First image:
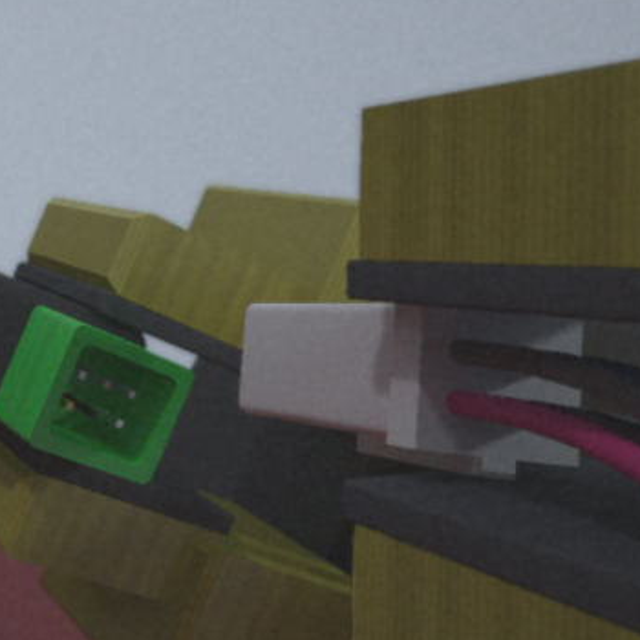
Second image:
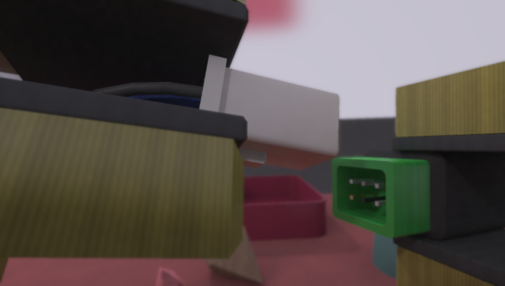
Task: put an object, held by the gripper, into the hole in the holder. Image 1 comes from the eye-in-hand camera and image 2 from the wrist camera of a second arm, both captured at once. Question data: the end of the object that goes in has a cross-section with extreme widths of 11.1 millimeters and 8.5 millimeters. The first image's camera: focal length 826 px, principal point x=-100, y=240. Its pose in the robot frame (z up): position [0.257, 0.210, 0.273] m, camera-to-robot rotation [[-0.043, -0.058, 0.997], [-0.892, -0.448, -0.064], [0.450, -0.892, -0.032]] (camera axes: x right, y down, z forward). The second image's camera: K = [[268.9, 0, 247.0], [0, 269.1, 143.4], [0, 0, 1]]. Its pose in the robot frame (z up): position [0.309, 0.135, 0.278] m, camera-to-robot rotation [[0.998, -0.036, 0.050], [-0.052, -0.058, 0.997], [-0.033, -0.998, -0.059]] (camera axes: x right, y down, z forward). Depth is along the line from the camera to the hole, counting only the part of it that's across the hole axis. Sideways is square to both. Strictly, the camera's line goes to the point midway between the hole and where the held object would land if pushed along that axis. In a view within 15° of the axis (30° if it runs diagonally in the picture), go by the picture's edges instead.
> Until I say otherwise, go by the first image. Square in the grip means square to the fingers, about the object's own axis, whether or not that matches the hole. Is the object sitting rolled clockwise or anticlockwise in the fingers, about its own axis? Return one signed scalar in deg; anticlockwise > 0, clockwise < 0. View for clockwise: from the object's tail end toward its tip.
-7.7

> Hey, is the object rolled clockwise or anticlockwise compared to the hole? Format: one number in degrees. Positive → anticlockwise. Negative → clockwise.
13.0

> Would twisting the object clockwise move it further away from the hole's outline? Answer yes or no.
No

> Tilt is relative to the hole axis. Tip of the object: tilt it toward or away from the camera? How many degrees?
Toward, 9.2°

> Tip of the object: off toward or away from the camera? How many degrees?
Away, 9.2°

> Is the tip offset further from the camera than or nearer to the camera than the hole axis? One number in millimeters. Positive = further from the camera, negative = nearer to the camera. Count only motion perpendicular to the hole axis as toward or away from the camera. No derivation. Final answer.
4.9

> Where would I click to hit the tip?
x=298, y=364

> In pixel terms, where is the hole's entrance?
x=114, y=406

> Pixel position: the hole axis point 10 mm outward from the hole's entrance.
x=186, y=448

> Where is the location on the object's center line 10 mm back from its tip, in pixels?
x=405, y=373

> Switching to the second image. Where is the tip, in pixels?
x=318, y=135

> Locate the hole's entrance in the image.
x=358, y=192

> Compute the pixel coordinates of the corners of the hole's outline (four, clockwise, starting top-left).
x=336, y=165, x=385, y=170, x=386, y=227, x=337, y=211

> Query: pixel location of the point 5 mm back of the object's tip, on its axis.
x=285, y=128

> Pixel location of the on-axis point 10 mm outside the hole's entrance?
x=309, y=196

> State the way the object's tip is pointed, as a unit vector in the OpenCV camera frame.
[0.96, 0.18, 0.20]

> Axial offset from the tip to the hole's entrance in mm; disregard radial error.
12.0 mm

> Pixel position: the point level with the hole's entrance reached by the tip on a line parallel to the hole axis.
x=383, y=136

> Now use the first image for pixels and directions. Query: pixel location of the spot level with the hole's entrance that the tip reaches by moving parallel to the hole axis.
x=198, y=327

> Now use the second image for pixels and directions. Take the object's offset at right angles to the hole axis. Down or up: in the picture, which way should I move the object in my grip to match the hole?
down

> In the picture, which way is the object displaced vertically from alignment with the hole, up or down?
Up
